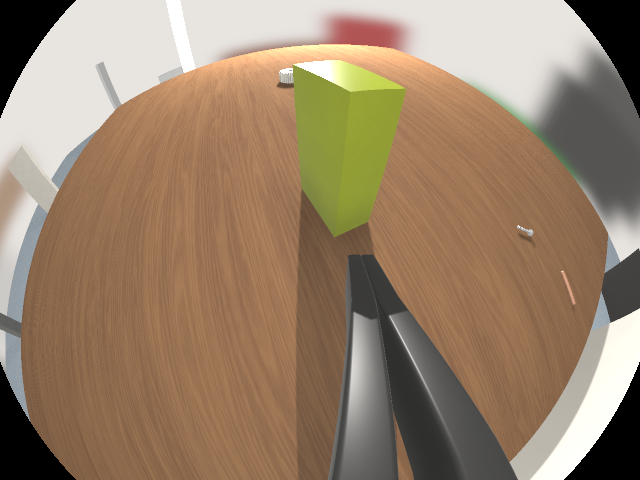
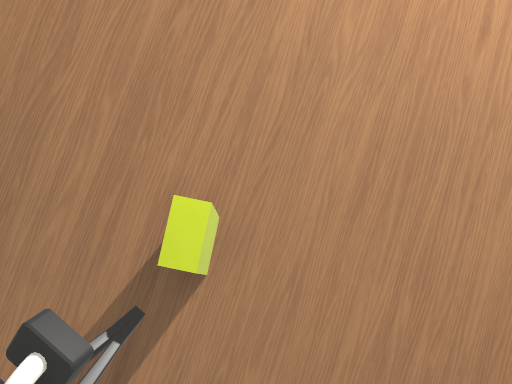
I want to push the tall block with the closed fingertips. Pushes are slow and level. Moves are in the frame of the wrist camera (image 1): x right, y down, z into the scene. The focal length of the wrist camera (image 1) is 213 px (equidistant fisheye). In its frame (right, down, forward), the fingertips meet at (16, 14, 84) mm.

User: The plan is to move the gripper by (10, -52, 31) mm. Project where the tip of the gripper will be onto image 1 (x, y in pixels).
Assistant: (365, 171)

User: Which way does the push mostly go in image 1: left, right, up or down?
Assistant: up

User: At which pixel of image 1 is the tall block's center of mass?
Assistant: (337, 151)

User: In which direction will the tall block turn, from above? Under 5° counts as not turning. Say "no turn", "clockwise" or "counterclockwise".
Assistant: counterclockwise

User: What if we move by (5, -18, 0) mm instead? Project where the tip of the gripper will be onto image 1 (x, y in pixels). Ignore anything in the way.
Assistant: (372, 230)

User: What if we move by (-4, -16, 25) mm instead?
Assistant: (342, 236)
